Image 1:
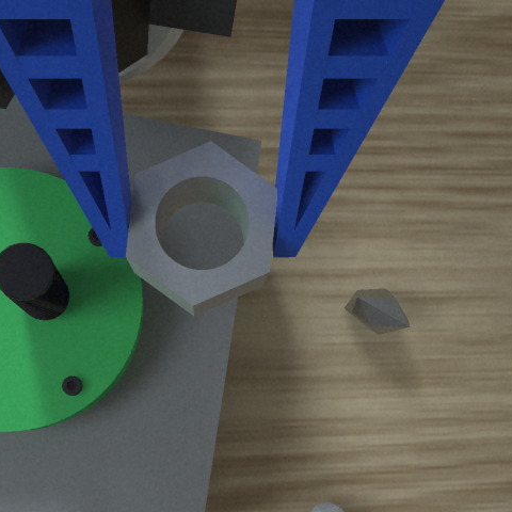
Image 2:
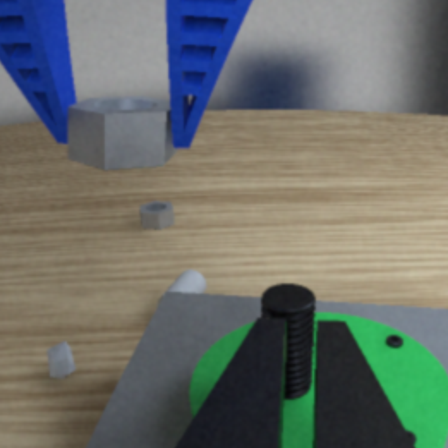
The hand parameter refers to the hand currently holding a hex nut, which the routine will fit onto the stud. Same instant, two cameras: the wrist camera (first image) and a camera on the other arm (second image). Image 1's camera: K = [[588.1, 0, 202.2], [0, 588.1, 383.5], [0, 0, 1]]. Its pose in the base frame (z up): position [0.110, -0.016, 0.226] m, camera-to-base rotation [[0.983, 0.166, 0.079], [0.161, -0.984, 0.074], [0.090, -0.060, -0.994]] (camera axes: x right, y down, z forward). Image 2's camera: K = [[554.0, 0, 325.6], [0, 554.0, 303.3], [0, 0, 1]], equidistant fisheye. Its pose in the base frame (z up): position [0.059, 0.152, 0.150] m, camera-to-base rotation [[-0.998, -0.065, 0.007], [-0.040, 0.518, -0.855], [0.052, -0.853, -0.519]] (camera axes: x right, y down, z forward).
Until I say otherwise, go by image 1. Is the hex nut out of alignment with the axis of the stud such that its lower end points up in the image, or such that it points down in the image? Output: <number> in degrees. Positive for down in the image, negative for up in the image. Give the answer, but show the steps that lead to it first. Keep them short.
Lower end at [202, 243]
10 mm back along its center line: [202, 229]
If it were straight, that would be at [207, 227]
The difference has a component of 1.9 px down in the image
At about 5.35 px/mm, that's 1.9 / 5.35 = 0.4 mm
Its top leans asin(0.4 / 10) = 2° that way, so its lower end points up in the image
So: -2
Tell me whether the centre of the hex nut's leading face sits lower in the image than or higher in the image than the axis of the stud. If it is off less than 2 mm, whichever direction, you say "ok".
Lower
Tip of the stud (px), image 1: [23, 270]
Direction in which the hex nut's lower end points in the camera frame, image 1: [0.00, 0.02, 1.00]
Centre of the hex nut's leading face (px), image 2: [123, 155]
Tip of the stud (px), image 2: [288, 295]
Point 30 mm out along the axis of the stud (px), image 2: [290, 195]
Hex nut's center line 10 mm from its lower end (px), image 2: [124, 117]
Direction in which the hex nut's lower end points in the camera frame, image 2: [-0.14, 0.87, 0.47]
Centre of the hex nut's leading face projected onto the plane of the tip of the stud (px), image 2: [138, 291]
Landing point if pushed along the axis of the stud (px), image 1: [188, 288]
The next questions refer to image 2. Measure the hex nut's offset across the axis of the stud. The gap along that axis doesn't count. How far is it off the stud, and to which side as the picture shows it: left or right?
43.0 mm to the left
